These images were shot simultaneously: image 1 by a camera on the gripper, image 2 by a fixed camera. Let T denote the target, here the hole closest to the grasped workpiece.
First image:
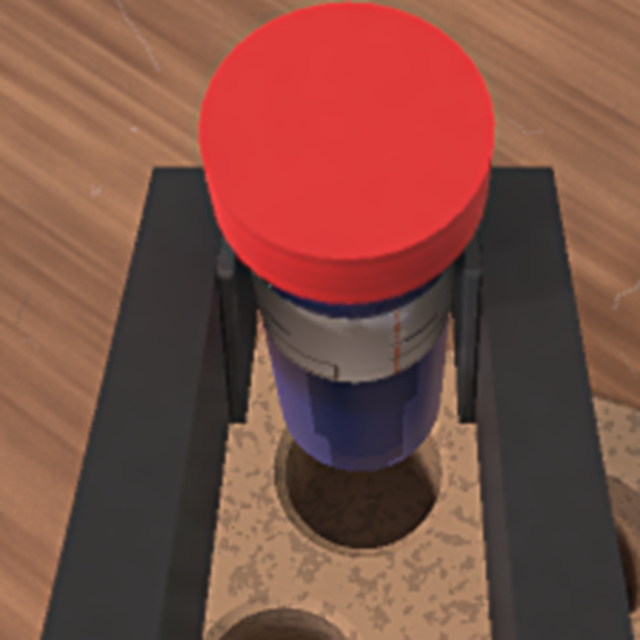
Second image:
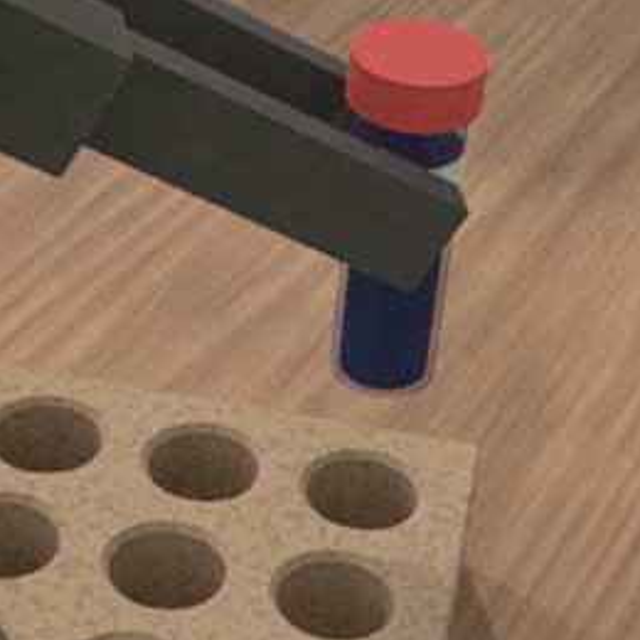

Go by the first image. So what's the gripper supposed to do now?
It's lined up and straight, so slide it straight in.
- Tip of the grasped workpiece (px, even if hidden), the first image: (360, 394)
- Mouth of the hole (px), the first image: (363, 467)
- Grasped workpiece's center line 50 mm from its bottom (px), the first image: (353, 250)
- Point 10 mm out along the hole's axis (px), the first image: (362, 450)
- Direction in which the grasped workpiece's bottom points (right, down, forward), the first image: [0.00, 0.44, 0.90]
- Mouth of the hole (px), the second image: (362, 488)
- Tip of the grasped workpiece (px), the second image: (381, 369)
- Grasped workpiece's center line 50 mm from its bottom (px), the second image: (405, 175)
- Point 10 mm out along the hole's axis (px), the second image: (366, 455)
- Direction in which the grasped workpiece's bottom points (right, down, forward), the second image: [-0.08, 0.78, 0.62]
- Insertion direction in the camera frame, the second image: [-0.09, 0.78, 0.62]
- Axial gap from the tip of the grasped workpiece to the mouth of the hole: 34.2 mm
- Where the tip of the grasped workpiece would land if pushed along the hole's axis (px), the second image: (366, 488)
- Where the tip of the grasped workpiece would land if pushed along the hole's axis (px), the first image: (363, 462)
